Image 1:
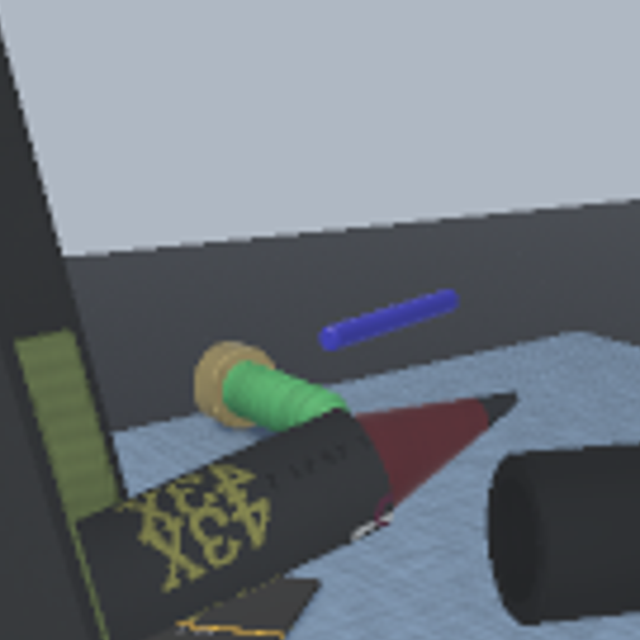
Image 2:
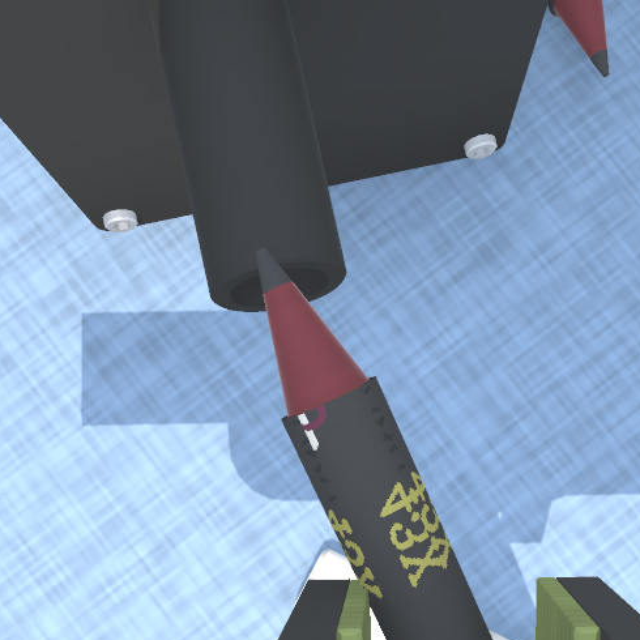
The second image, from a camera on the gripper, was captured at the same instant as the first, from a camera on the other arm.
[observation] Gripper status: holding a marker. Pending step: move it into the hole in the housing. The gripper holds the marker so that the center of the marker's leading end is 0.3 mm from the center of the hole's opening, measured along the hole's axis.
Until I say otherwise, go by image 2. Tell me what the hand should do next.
Swing the marker's rear end 13° left and 14° toward the camera, pivoting on its leading end. Move the marker 1 mm right and 14 mm away from the camera. Then guide it straight in.
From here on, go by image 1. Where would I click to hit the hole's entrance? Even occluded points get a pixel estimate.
[513, 540]
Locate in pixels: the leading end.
[516, 397]
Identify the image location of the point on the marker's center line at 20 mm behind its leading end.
[336, 478]
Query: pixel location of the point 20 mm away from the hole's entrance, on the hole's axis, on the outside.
[320, 559]
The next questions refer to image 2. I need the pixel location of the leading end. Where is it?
[260, 249]
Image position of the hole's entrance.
[279, 288]
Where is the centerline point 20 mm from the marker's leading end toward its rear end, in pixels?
[337, 418]
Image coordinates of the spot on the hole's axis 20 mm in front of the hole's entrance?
[313, 443]
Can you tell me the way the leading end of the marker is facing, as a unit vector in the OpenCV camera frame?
[-0.41, -0.89, -0.21]
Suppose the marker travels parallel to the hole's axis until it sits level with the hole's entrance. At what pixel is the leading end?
[259, 246]
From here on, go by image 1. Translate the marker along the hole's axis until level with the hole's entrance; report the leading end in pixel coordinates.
[519, 397]
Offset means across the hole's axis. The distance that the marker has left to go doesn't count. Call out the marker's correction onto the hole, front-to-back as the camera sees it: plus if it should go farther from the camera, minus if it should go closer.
+4 mm
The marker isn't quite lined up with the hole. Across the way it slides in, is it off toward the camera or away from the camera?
toward
